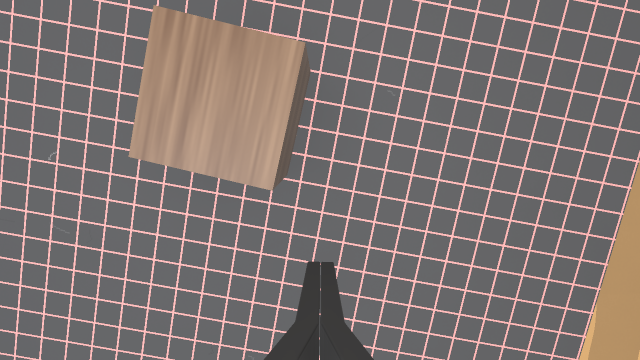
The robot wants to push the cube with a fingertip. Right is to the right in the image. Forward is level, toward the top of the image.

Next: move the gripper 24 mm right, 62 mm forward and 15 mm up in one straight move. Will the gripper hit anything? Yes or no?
No
